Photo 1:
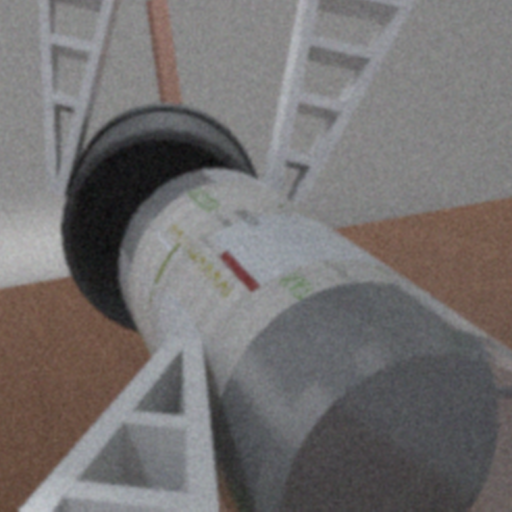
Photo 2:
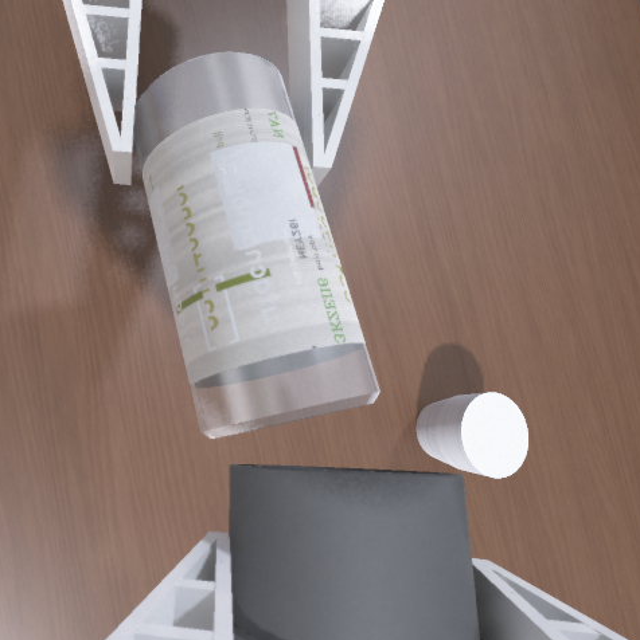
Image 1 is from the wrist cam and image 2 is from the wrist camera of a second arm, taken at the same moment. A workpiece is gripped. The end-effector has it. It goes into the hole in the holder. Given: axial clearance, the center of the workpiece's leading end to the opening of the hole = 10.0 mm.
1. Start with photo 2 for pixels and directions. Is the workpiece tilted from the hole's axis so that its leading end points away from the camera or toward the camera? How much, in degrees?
5 degrees away
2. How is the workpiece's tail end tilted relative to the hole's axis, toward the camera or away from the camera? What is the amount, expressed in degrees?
5 degrees toward
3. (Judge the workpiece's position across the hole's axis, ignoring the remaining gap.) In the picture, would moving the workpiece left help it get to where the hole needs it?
No
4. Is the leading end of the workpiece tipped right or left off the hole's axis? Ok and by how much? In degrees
14 degrees right
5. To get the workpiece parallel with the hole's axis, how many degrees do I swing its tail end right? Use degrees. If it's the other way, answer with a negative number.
14
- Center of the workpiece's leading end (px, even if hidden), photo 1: (209, 260)
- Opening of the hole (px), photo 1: (163, 234)
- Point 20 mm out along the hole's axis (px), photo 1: (162, 262)
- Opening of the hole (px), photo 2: (338, 468)
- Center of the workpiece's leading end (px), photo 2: (290, 421)
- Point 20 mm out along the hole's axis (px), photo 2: (335, 378)
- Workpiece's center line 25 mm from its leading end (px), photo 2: (262, 317)
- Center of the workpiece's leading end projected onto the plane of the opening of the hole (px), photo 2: (291, 466)
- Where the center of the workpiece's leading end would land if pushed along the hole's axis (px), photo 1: (207, 246)
